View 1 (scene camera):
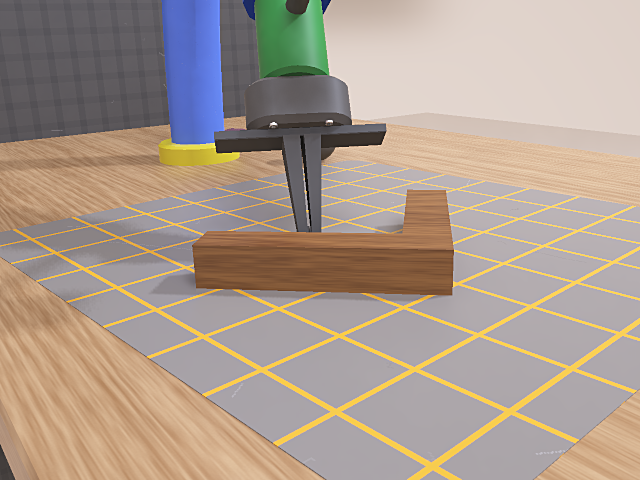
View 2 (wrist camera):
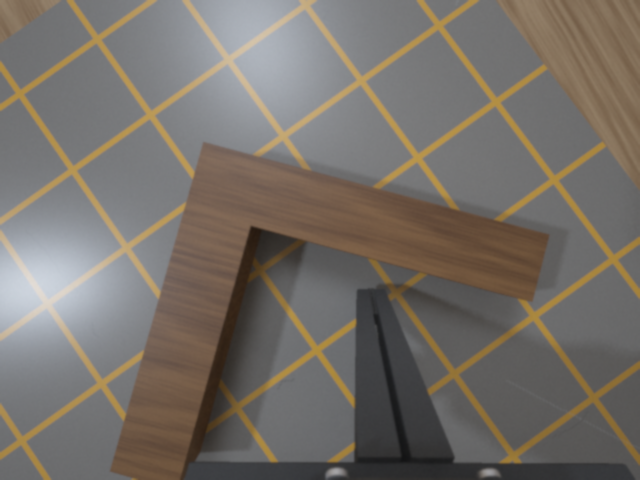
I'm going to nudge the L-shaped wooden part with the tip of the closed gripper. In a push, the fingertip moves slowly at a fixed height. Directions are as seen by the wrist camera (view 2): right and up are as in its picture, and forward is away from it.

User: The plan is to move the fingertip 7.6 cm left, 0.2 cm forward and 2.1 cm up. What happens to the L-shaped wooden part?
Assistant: It slides along with almost no turn.
